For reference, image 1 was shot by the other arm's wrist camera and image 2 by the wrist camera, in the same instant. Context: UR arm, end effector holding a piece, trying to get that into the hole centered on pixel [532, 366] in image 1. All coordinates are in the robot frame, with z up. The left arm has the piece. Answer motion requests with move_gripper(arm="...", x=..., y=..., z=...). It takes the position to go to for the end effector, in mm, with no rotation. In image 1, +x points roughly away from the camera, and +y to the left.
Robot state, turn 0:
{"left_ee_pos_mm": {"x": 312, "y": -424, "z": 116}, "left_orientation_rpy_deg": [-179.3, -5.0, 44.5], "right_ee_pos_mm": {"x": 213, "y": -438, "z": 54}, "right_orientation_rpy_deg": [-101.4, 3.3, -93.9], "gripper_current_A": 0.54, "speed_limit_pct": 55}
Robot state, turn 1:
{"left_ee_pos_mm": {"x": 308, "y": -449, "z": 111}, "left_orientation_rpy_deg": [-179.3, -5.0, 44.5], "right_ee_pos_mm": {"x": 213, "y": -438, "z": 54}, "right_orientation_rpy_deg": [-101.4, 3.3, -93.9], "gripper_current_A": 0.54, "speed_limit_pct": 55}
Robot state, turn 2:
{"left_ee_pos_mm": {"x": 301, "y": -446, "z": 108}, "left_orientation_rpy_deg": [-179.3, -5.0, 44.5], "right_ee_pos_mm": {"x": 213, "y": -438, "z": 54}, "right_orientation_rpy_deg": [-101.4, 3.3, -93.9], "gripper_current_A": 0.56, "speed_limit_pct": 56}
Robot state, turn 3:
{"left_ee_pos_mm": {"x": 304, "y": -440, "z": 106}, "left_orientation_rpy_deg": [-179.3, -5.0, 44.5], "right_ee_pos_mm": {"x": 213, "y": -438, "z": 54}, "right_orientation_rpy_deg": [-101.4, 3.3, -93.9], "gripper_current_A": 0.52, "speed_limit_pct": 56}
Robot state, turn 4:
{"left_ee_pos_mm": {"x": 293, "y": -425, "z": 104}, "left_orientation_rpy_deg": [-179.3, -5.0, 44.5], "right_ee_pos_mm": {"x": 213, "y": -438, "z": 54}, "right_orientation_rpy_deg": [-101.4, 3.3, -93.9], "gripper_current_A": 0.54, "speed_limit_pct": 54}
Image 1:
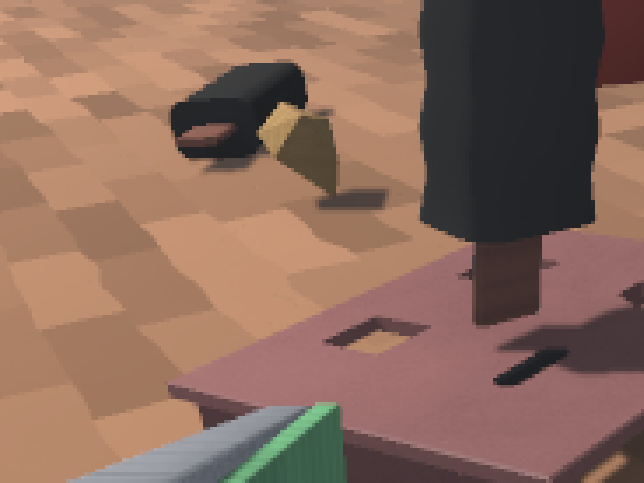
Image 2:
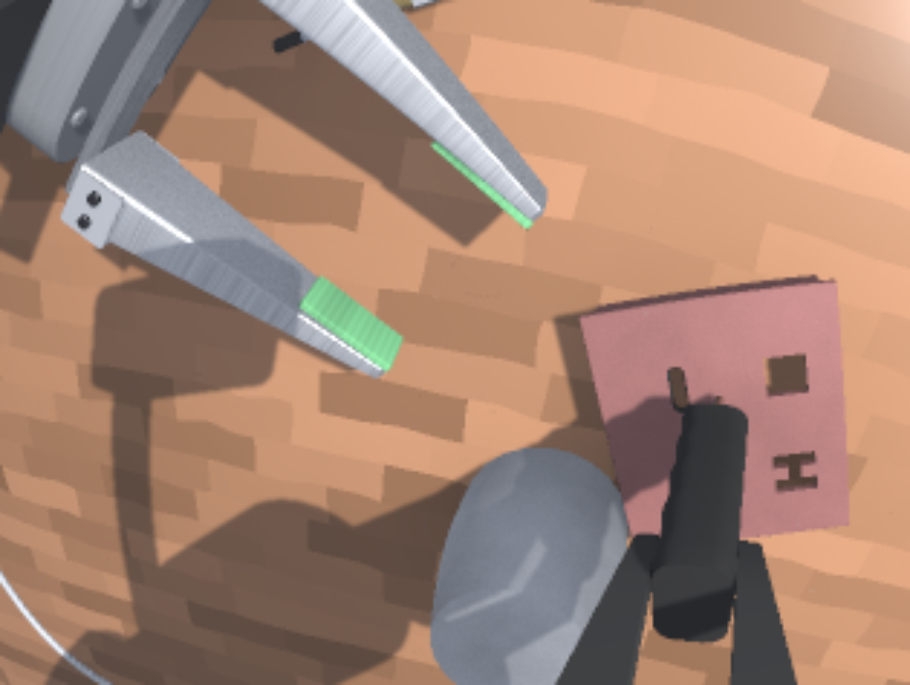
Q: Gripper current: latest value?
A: 0.54 A
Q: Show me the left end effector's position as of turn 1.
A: {"x": 308, "y": -449, "z": 111}
